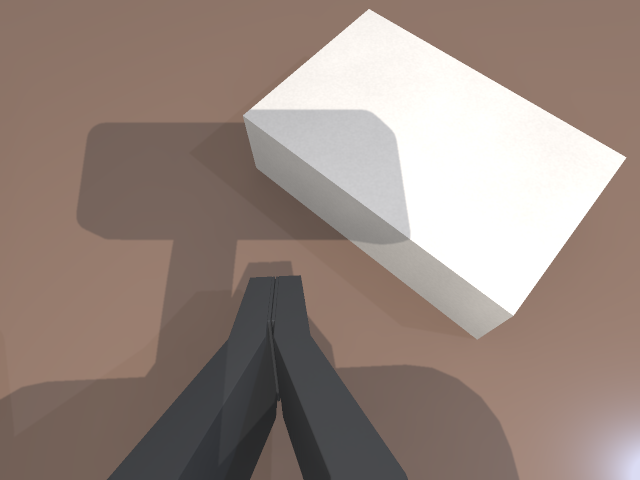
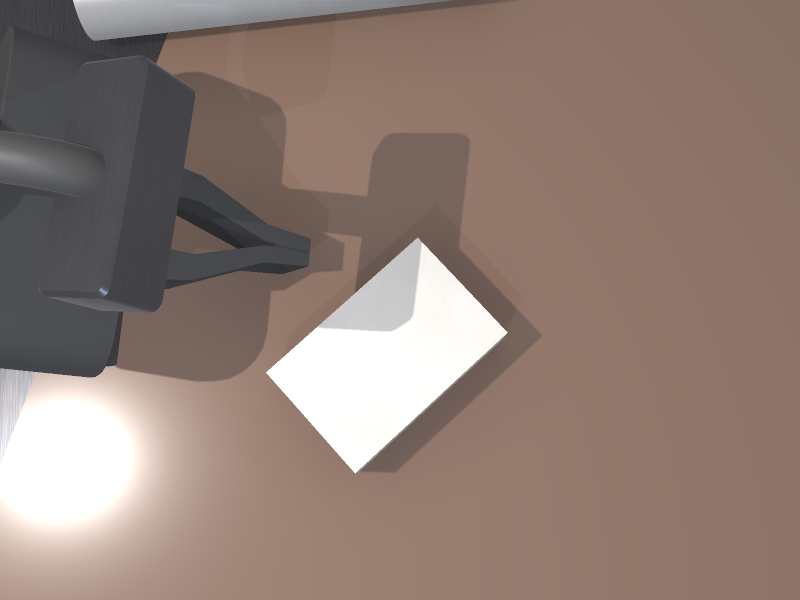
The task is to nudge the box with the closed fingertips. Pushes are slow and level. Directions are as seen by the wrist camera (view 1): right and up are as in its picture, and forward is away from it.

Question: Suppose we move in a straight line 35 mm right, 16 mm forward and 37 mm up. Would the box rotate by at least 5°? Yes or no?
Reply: No

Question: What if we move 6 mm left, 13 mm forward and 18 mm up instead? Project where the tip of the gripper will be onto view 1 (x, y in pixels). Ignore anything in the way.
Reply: (261, 241)
